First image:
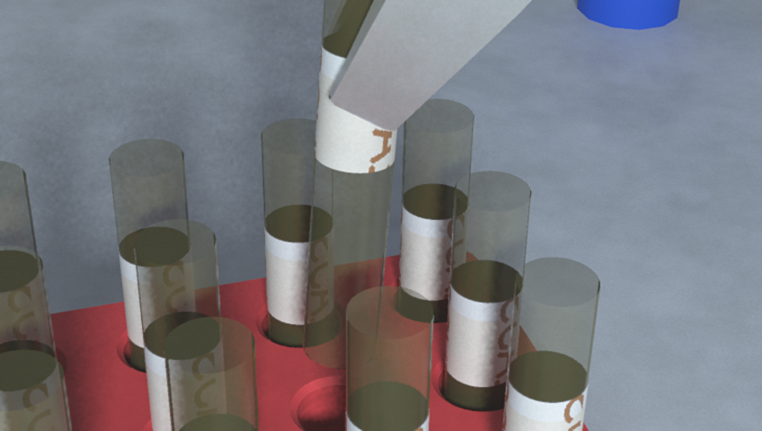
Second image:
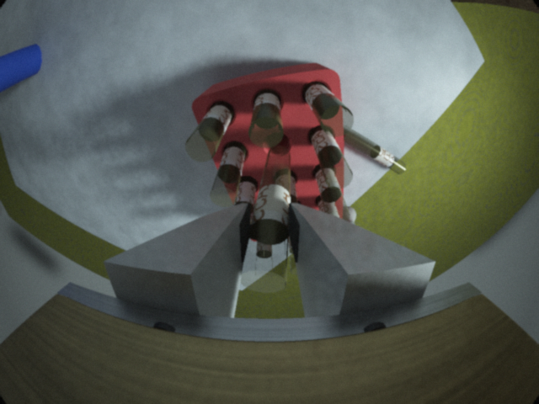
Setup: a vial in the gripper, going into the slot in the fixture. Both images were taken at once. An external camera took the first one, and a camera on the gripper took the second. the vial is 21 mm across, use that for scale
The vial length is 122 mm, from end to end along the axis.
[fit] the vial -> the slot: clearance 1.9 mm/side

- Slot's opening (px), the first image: [339, 407]
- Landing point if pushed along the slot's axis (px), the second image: [278, 144]
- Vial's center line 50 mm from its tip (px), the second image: [275, 188]
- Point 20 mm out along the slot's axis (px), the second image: [277, 154]

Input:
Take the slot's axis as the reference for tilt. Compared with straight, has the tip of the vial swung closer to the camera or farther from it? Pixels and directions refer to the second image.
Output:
farther

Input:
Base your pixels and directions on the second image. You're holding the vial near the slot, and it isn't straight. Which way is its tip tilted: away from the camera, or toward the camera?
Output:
away
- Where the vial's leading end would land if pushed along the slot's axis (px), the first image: [339, 409]

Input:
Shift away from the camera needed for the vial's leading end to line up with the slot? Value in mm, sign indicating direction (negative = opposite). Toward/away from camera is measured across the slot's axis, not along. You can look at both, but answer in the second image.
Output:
0
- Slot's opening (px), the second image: [277, 144]
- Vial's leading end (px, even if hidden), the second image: [279, 155]
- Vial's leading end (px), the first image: [339, 350]

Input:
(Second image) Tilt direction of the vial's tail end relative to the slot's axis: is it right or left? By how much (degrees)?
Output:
Left, 5 degrees

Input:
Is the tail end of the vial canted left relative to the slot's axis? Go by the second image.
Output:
Yes
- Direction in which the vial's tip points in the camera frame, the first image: [-0.08, 0.88, 0.46]
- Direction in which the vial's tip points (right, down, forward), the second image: [0.09, -0.63, 0.77]
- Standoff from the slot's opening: 22 mm
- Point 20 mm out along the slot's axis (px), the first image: [339, 354]
